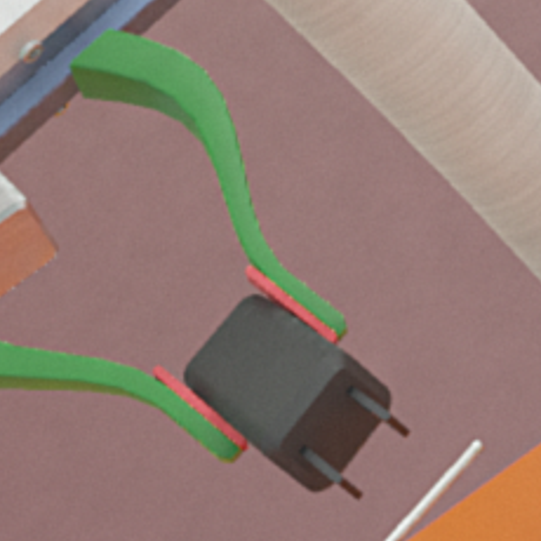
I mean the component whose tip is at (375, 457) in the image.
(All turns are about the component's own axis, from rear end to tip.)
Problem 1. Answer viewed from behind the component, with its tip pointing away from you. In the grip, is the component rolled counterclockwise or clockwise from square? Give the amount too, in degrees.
Clockwise, 6°
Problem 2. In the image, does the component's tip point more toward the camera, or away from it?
Toward
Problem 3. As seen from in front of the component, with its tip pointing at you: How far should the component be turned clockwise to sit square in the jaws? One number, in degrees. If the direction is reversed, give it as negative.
6
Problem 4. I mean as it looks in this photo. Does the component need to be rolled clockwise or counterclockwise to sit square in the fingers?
Clockwise
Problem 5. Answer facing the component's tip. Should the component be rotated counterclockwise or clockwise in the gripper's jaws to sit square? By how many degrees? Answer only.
Clockwise, 6°
